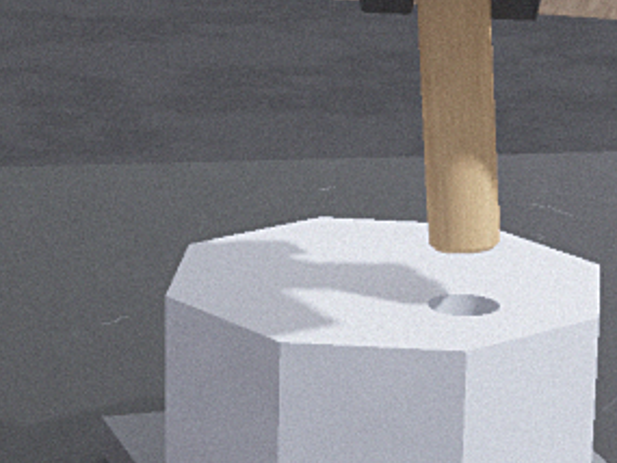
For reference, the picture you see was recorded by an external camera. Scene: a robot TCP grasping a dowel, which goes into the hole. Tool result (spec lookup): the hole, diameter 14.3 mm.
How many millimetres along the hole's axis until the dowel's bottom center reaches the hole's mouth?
11.2 mm
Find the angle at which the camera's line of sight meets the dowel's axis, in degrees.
77.5
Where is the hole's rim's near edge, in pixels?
(463, 316)
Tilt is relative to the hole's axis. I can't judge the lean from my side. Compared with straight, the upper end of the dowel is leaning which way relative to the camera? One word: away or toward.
away
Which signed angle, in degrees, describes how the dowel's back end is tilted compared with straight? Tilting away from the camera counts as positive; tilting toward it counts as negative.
+4.2°
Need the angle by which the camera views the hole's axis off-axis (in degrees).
72.3
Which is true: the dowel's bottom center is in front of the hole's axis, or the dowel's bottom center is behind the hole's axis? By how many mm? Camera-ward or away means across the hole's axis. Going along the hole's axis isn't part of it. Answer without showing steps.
1.5 mm behind
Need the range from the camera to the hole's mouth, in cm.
60.8 cm
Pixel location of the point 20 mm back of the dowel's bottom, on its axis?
(460, 146)
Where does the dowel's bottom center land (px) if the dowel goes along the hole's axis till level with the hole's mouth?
(462, 302)
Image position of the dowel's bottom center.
(464, 247)
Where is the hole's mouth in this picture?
(463, 305)
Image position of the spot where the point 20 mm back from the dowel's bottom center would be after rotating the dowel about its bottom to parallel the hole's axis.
(468, 148)
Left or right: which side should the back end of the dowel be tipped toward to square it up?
Right
